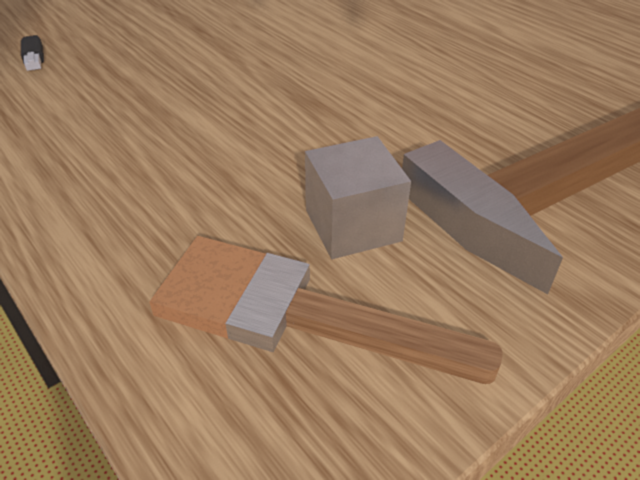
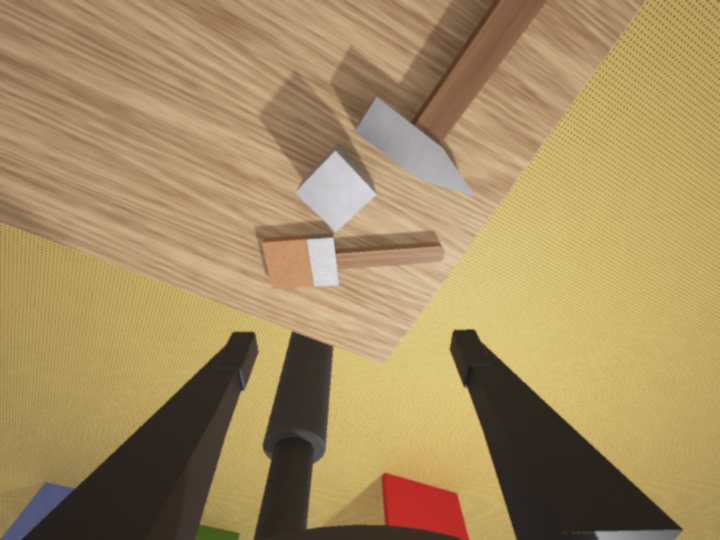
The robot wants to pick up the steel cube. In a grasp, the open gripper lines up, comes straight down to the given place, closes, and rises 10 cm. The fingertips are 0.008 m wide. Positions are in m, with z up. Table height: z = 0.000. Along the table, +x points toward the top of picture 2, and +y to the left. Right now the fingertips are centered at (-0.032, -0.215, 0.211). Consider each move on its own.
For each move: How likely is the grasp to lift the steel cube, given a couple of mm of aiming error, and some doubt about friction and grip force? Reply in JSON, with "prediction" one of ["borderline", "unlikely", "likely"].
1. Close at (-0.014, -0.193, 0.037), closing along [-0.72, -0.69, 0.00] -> {"prediction": "likely"}
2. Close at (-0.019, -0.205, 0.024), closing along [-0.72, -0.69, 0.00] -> {"prediction": "likely"}
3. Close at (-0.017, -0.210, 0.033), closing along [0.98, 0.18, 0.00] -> {"prediction": "borderline"}
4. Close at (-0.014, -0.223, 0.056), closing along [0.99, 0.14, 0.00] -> {"prediction": "unlikely"}
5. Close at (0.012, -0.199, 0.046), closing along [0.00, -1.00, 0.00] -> {"prediction": "unlikely"}
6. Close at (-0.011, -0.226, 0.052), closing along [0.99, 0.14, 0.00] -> {"prediction": "unlikely"}
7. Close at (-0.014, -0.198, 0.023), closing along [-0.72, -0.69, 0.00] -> {"prediction": "likely"}
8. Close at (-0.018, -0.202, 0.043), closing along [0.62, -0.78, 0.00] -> {"prediction": "likely"}
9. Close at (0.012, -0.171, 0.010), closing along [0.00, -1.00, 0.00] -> {"prediction": "unlikely"}
